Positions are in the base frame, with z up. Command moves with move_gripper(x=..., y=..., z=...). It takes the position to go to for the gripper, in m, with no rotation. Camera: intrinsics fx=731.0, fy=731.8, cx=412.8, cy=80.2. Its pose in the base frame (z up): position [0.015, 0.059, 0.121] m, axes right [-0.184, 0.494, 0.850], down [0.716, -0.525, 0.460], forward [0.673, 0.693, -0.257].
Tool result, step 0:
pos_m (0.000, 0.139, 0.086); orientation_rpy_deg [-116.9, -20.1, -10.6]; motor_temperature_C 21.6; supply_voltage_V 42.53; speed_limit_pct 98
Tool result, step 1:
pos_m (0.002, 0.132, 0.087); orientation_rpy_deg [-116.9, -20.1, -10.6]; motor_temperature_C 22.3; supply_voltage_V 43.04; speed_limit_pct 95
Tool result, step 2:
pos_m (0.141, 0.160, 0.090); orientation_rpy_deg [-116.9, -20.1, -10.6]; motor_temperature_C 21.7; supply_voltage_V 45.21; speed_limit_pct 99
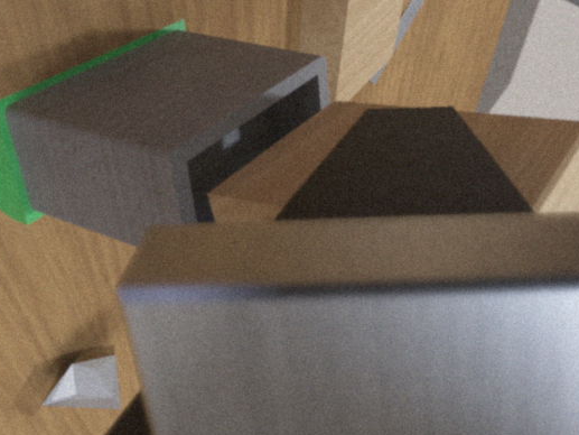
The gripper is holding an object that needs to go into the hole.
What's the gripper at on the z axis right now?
0.090 m
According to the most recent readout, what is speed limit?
99%
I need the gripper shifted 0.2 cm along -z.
move_gripper(x=0.141, y=0.160, z=0.088)
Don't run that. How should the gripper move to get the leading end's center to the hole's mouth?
move_gripper(x=0.137, y=0.161, z=0.083)
